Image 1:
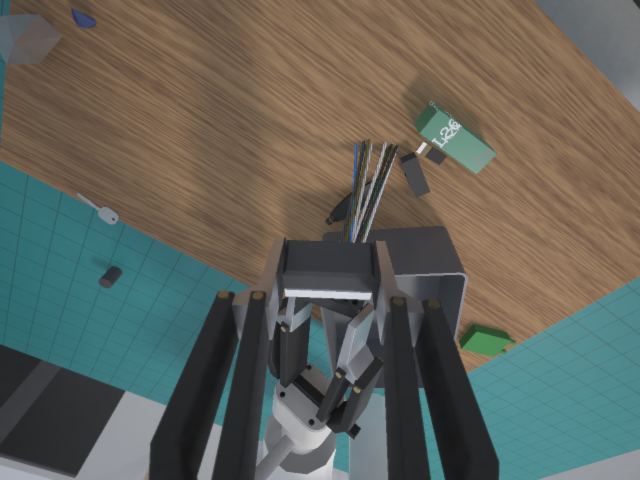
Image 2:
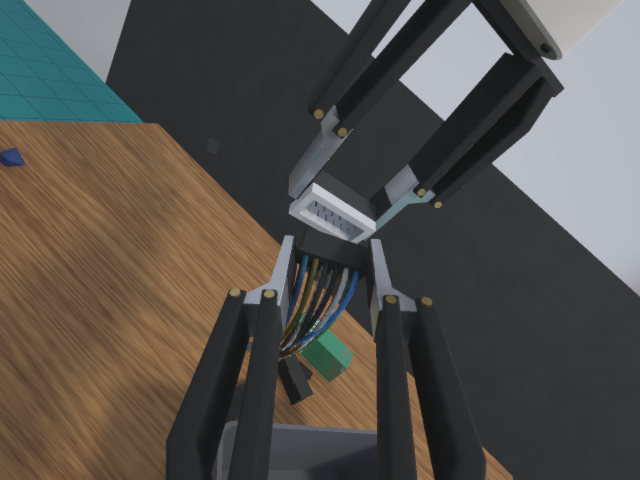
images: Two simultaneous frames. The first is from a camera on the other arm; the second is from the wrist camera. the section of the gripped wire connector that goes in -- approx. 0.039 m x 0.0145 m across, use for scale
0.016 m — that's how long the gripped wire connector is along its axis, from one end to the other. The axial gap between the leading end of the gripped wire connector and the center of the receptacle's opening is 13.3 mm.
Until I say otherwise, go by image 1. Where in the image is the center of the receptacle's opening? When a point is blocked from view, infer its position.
(328, 280)
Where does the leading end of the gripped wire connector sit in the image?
(333, 289)
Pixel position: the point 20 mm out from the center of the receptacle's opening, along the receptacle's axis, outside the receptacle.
(327, 296)
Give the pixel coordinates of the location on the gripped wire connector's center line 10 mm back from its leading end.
(333, 296)
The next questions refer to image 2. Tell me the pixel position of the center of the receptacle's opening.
(332, 222)
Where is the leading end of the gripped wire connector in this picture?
(334, 243)
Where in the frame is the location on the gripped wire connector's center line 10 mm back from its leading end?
(331, 257)
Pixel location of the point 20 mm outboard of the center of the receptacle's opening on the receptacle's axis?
(329, 248)
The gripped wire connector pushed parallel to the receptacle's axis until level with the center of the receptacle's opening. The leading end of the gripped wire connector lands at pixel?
(335, 226)
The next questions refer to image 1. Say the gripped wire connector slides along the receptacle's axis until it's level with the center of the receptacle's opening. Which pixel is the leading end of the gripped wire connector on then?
(334, 278)
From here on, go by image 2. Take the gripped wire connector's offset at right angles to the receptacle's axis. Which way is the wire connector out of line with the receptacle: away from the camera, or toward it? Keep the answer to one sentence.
It is out of line away from the camera.
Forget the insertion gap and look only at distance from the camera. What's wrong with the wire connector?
Too far from the camera.
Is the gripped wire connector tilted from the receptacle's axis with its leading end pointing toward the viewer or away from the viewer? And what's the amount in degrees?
5° toward
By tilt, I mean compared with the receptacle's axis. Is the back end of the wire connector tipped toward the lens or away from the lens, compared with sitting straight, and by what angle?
Away from the lens, 5°
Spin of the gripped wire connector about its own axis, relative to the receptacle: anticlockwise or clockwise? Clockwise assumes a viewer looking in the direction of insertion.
anticlockwise
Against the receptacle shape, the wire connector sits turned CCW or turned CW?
CCW
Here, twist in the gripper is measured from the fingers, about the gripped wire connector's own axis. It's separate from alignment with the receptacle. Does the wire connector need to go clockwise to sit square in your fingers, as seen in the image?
No
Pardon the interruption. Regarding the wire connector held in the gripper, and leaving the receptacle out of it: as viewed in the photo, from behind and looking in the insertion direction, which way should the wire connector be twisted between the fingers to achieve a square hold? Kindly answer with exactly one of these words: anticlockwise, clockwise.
anticlockwise
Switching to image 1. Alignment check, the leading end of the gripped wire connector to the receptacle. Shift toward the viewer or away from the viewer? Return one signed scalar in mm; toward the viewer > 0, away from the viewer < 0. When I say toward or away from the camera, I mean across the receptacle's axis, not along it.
1.5
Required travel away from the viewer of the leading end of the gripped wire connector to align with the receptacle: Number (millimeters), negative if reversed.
-1.5
